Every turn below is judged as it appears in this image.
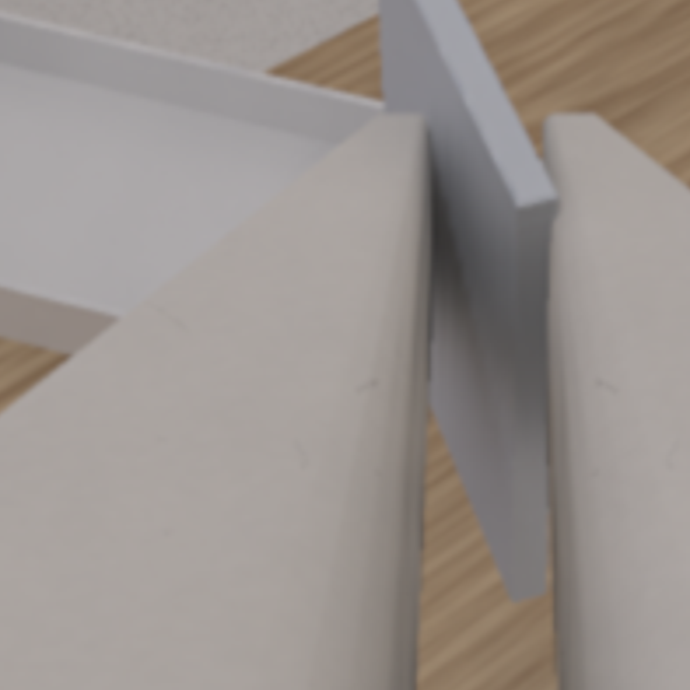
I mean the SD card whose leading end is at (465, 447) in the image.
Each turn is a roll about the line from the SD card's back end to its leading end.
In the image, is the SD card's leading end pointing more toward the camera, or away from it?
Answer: Away
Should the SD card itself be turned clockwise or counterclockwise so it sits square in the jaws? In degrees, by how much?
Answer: Clockwise, 18.4°
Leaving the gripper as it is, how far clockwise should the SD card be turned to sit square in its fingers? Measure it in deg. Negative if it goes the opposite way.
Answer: +18.4
